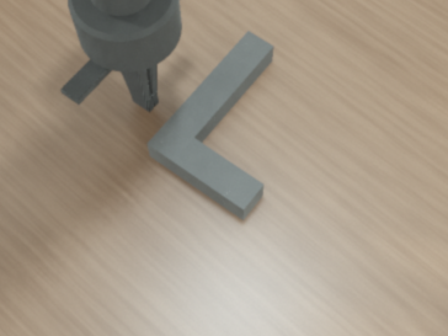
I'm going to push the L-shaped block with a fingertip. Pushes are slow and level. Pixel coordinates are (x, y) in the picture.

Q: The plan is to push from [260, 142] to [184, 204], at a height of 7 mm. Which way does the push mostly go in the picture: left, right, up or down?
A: left

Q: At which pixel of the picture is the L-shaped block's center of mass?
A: [214, 125]

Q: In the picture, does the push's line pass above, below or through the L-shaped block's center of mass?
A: Below it

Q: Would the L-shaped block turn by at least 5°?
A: Yes
